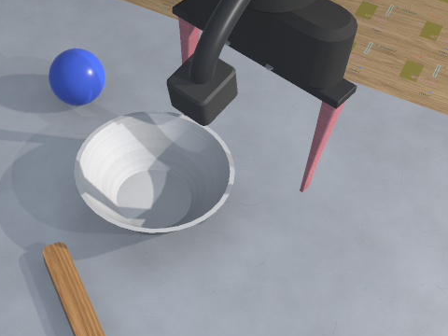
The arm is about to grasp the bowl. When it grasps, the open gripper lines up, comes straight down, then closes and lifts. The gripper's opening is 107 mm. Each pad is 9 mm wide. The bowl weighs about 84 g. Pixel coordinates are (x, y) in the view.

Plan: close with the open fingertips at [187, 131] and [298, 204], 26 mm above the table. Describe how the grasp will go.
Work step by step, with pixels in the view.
Way in: a finger hits the bowl at [184, 119].
Answer: A finger hits the bowl on the way in.
